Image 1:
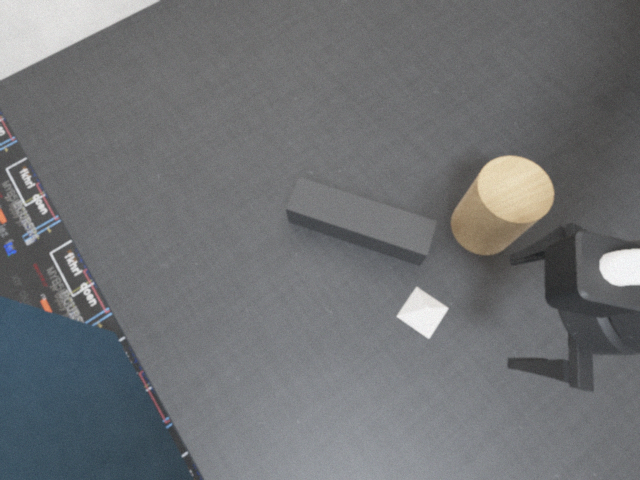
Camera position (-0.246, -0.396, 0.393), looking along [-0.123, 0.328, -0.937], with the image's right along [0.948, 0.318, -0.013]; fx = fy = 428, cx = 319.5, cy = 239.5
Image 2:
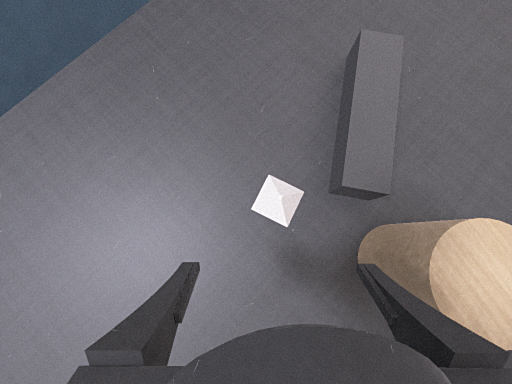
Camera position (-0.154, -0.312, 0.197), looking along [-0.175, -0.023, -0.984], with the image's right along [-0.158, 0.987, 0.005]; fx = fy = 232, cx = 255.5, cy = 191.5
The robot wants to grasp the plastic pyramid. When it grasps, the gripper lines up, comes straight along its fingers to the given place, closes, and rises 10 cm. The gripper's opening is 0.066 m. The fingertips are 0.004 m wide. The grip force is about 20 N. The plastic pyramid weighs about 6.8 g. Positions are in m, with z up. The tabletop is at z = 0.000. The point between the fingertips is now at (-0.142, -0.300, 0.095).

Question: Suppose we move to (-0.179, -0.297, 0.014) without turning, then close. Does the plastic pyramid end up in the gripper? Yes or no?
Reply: No
